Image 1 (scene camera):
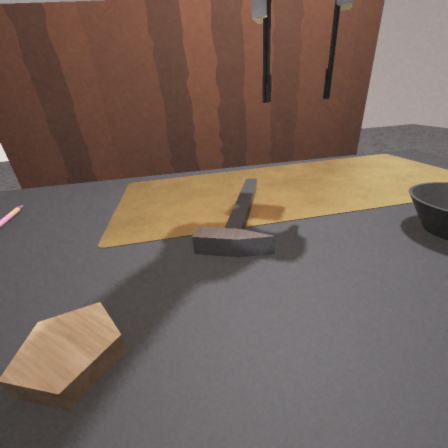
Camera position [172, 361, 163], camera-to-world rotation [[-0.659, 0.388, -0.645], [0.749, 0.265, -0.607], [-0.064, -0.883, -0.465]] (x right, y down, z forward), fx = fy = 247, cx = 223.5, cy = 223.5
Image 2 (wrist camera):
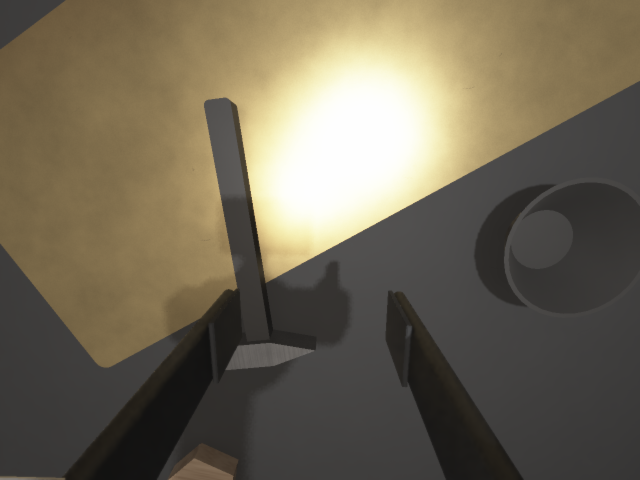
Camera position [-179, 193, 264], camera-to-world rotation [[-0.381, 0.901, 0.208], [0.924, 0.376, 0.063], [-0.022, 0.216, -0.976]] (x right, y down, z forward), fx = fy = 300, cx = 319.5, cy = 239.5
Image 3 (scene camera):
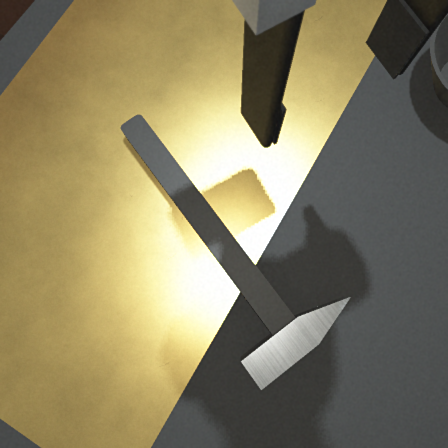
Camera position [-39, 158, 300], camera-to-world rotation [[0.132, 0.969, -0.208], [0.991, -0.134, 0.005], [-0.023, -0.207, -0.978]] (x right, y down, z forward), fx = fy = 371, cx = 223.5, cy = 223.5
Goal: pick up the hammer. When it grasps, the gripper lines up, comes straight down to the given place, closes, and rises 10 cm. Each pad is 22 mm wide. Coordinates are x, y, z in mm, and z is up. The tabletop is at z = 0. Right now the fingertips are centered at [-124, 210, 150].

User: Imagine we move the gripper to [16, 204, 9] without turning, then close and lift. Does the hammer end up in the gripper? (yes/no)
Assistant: no
